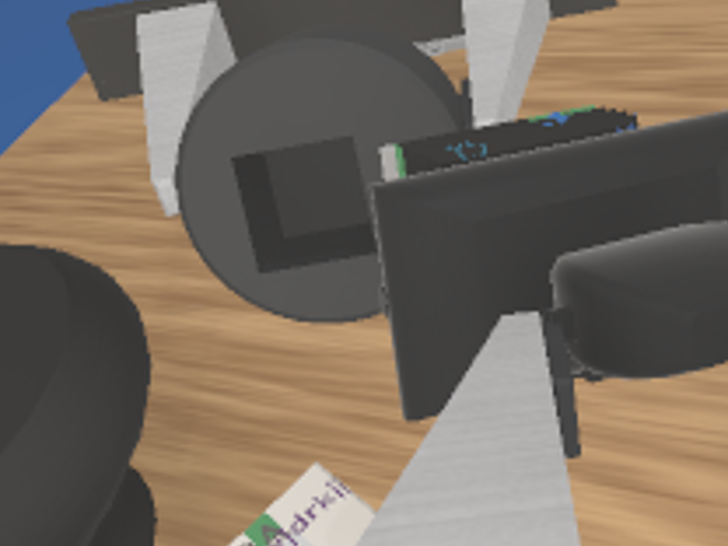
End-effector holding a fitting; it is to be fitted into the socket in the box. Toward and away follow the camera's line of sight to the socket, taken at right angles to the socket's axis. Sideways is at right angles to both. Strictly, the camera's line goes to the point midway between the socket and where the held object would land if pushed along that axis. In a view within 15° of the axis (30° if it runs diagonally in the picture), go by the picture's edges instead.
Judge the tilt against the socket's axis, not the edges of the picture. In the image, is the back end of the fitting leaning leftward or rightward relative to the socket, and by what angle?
Rightward, 21°

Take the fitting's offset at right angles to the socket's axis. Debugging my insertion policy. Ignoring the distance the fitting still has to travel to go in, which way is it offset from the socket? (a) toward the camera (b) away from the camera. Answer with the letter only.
a

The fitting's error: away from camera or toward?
Toward the camera.

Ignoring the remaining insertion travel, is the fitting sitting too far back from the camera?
No.

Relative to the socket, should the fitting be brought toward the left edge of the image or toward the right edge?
It should be brought toward the left edge.

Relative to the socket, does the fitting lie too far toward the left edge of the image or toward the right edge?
It lies too far toward the right edge.

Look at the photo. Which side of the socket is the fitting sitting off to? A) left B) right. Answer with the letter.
B

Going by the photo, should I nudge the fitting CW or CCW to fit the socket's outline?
Nudge it 4° CCW.

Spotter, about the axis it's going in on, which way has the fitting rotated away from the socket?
Clockwise

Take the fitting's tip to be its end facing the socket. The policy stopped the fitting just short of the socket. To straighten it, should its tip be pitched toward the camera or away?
Its tip should be pitched toward the camera.
